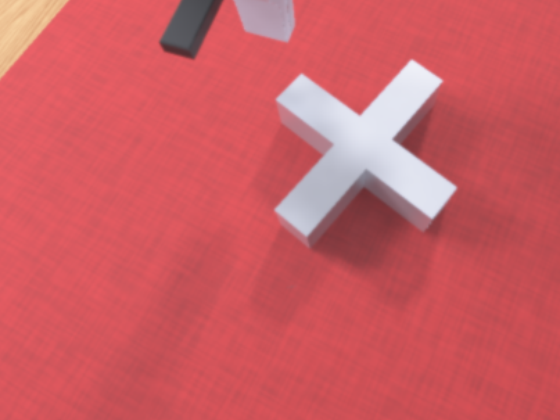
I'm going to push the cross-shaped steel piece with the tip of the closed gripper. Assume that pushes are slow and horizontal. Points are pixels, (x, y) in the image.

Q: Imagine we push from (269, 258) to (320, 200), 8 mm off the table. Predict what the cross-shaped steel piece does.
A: It slides along with almost no turn.
